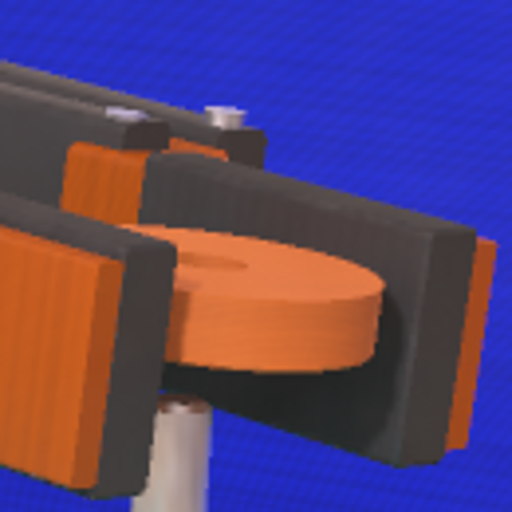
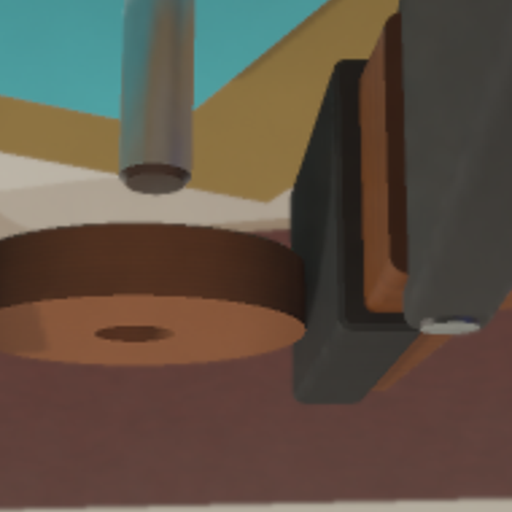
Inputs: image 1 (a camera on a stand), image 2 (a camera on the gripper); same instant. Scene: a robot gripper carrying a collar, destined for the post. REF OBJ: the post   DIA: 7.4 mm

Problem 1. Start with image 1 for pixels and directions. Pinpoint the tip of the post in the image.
(175, 399)
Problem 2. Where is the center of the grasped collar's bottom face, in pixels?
(196, 331)
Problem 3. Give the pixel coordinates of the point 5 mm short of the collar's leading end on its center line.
(203, 280)
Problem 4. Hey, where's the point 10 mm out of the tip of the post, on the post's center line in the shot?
(181, 297)
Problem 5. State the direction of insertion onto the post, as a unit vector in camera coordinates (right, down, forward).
[-0.05, 0.97, 0.25]
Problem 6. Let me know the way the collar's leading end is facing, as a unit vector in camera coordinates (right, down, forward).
[-0.11, 0.95, 0.28]
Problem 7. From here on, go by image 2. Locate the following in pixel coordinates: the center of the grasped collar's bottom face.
(134, 267)
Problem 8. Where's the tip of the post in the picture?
(154, 184)
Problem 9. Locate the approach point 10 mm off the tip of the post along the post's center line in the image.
(152, 280)
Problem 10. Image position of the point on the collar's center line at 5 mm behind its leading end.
(134, 315)
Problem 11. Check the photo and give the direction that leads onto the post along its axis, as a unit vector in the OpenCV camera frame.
[0.03, -0.97, 0.23]
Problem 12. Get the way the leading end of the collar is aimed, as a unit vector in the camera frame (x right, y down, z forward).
[0.00, -0.99, 0.16]
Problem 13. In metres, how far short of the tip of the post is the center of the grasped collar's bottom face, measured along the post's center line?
0.0074 m
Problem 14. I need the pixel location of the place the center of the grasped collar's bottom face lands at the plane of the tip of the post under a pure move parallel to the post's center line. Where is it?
(136, 198)
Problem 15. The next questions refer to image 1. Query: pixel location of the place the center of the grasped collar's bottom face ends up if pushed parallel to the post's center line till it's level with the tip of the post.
(192, 407)
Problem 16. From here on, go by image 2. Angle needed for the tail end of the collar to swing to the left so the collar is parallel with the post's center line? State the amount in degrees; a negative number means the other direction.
2
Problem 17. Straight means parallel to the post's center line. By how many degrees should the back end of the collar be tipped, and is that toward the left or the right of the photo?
2°, toward the left.
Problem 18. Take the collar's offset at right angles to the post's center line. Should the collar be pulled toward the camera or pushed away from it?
pulled
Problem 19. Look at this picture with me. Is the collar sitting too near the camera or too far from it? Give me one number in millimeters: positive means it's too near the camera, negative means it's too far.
-4.0 mm
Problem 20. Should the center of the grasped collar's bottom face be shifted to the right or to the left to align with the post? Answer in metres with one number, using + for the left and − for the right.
-0.0018
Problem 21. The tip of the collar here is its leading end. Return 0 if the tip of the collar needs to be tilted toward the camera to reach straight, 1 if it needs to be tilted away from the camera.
1
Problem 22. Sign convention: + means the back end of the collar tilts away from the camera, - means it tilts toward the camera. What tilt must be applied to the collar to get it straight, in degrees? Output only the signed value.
-4
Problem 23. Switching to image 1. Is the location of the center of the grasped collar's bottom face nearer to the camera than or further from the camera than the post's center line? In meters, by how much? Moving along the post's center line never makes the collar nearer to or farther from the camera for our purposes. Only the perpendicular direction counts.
0.0041 m nearer
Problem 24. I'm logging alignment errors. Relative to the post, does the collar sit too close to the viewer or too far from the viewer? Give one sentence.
It sits too close to the viewer.
